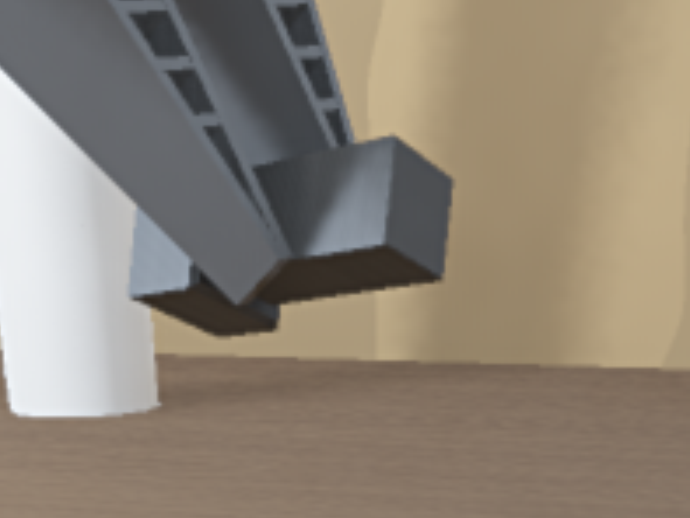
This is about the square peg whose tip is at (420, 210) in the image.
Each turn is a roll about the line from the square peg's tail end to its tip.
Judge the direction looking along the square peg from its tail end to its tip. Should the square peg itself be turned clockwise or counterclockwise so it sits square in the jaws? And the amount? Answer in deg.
28° clockwise
